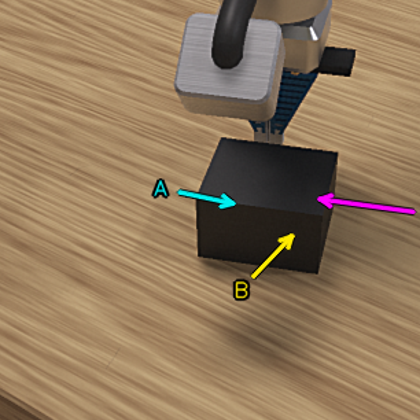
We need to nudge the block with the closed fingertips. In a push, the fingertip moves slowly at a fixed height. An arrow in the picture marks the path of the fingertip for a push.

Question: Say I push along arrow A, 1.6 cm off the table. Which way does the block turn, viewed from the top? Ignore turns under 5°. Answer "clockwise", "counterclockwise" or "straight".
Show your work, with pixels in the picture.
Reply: The push goes from (179, 192) to (232, 203).
In the picture, it goes mostly right.
The center of mass is at (268, 204). Projected to the push's height, it's at (268, 210).
The push's line passes through the center of mass.
Pushing right, through the center of mass, slides it with almost no turn.
Answer: straight
